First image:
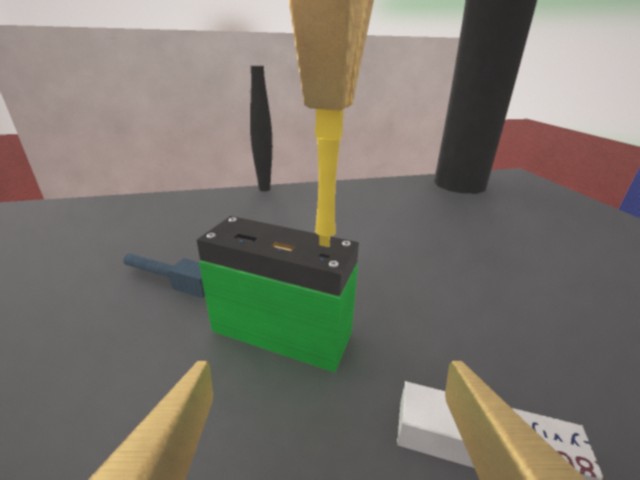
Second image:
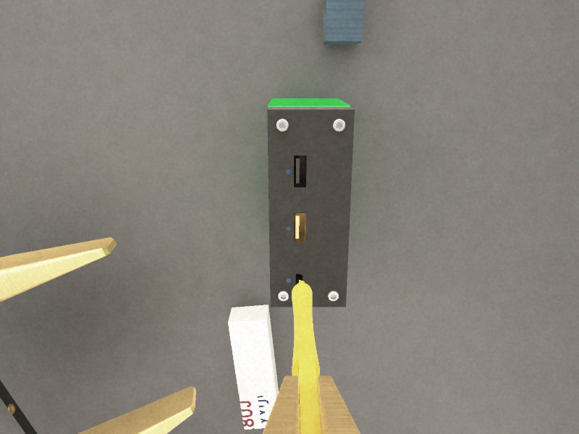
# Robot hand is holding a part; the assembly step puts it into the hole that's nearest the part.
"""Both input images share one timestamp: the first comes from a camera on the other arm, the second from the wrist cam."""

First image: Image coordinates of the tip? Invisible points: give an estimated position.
(324, 245)
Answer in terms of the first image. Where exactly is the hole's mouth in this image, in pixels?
(324, 255)
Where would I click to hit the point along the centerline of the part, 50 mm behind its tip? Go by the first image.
(328, 142)
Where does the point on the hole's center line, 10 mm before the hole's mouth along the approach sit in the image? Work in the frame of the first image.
(325, 238)
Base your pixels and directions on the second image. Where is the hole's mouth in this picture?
(299, 280)
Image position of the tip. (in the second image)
(301, 285)
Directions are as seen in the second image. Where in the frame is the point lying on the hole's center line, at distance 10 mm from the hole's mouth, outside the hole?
(299, 291)
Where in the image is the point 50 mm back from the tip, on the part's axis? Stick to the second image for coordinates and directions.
(305, 366)
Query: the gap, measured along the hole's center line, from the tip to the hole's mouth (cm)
0.56 cm
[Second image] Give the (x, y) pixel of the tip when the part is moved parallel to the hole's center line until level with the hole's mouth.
(301, 279)
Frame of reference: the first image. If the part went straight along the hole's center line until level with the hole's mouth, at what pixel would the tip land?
(324, 254)
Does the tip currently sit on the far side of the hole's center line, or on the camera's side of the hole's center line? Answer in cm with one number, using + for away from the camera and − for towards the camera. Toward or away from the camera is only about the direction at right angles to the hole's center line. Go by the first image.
0.08
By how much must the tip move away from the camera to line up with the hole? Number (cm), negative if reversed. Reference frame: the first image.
-0.08
